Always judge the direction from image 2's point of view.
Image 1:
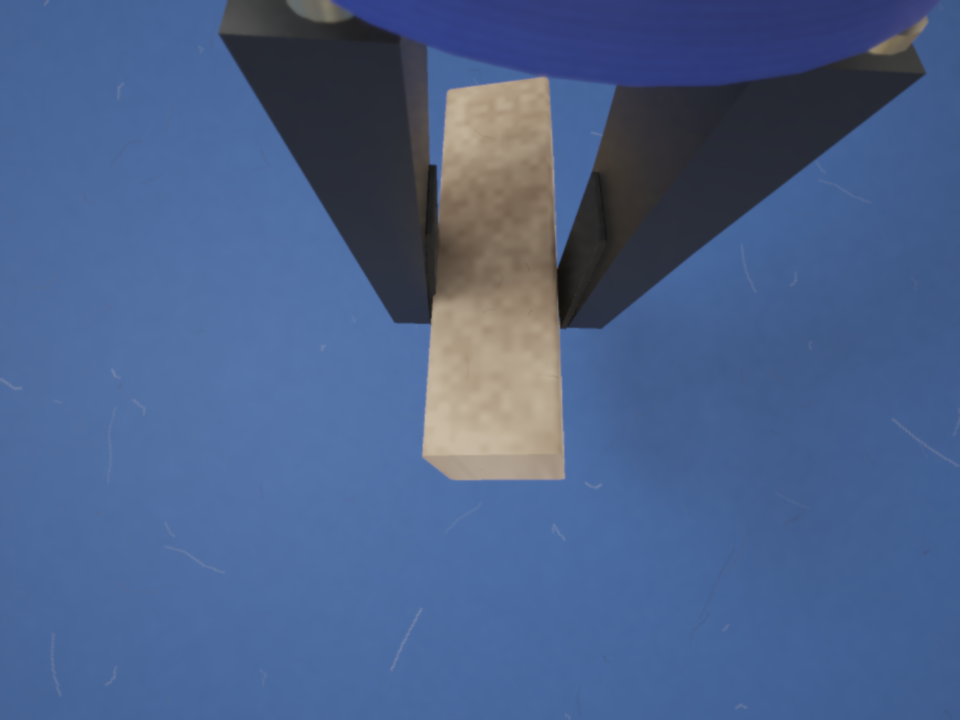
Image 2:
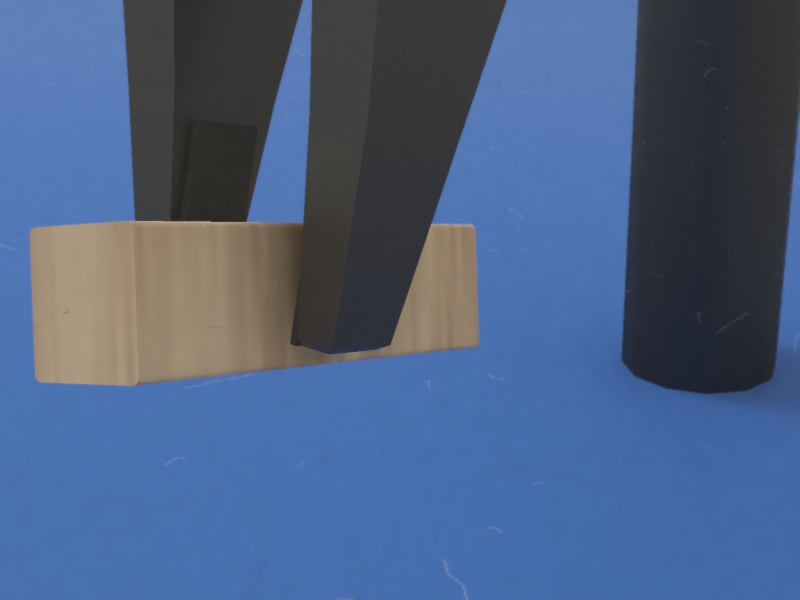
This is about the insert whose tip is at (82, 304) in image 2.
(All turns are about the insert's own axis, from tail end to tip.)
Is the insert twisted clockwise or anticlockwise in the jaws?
anticlockwise
